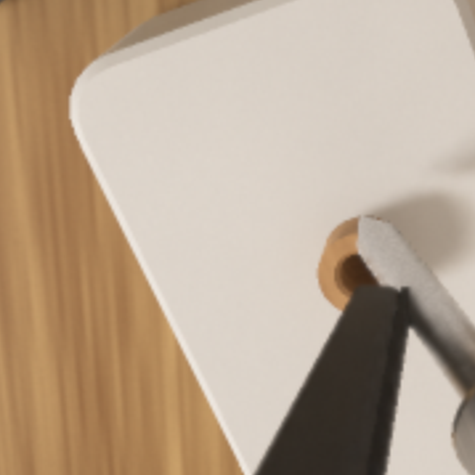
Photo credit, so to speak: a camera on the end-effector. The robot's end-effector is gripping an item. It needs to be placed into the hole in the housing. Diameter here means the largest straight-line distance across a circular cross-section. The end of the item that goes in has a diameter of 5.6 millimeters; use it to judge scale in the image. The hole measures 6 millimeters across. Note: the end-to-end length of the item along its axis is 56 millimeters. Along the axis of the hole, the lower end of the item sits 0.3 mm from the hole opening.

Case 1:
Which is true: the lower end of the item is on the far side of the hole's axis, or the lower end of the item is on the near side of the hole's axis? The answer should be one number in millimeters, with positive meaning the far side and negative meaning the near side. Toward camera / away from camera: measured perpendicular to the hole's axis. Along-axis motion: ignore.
-8
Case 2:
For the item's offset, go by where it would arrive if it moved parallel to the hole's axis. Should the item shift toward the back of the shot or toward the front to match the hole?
Toward the back
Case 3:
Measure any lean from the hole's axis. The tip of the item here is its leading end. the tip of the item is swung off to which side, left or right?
left
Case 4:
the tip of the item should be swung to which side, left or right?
right
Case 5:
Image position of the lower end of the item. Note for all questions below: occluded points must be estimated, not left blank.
(362, 219)
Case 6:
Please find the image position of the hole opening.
(362, 276)
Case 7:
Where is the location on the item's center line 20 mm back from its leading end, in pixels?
(406, 279)
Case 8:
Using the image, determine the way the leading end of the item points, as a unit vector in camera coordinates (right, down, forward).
[-0.37, -0.36, 0.86]
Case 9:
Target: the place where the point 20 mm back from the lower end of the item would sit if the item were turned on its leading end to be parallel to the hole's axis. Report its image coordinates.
(344, 279)
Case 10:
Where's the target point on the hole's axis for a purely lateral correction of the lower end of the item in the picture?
(361, 276)
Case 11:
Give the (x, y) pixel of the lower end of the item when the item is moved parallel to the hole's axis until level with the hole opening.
(362, 218)
